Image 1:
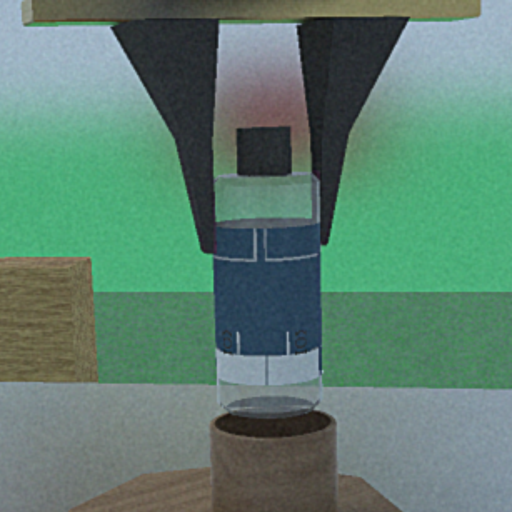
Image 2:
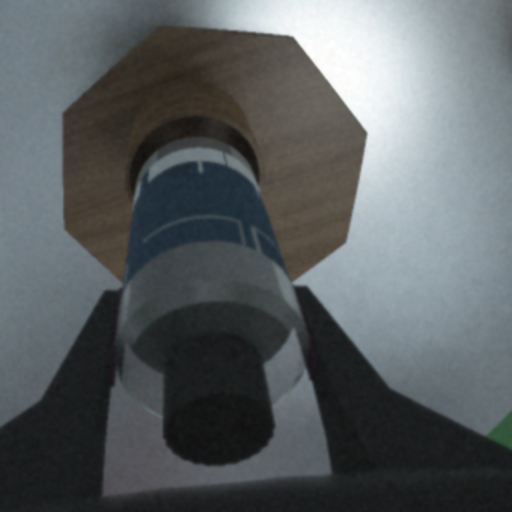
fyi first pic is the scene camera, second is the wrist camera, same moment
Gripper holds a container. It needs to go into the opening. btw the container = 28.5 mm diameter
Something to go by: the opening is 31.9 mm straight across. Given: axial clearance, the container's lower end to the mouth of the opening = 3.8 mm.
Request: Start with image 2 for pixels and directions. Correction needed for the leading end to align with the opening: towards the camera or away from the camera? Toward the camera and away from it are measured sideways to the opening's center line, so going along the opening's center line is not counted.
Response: towards
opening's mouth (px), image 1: [272, 421]
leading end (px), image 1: [270, 406]
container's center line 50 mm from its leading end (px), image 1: [265, 222]
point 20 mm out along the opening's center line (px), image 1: [271, 349]
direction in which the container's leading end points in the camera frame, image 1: [0.03, 0.97, 0.23]
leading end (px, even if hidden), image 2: [195, 191]
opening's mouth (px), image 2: [194, 179]
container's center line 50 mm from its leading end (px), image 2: [208, 318]
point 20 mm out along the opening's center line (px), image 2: [198, 215]
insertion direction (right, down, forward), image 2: [0.00, -0.39, 0.92]
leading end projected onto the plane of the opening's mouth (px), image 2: [195, 184]
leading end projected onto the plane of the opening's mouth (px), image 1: [270, 420]
